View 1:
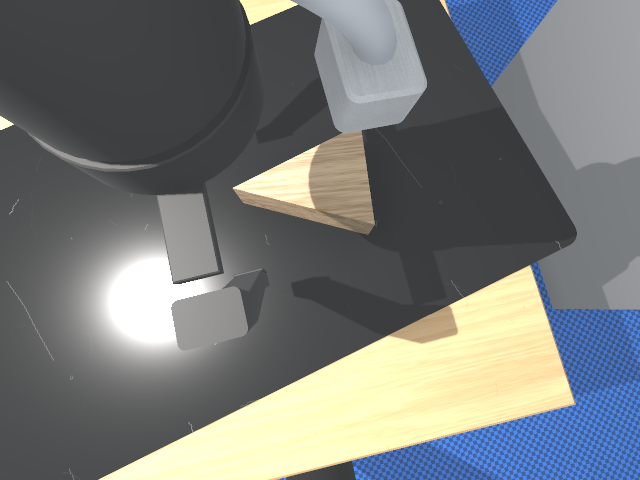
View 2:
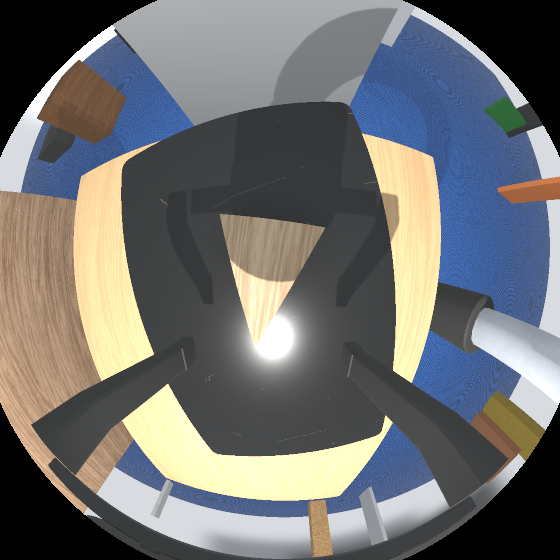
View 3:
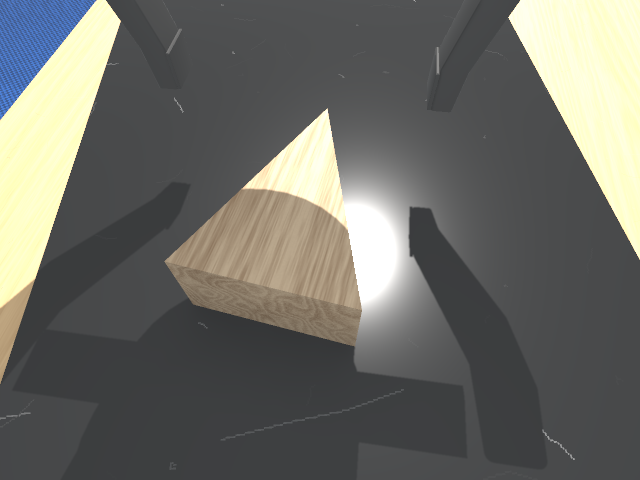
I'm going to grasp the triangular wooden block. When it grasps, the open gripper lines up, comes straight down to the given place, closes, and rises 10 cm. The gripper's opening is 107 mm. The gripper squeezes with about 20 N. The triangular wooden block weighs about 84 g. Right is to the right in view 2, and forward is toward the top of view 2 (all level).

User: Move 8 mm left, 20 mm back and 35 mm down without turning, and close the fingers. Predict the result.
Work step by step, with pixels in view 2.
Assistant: Open fingertips: (205, 348) and (320, 353)
Their height above the table: 18 mm
Way in: clear.
Between the pads: nothing. They close 9 mm to the side of it.
Answer: The fingers miss it, and close on air.
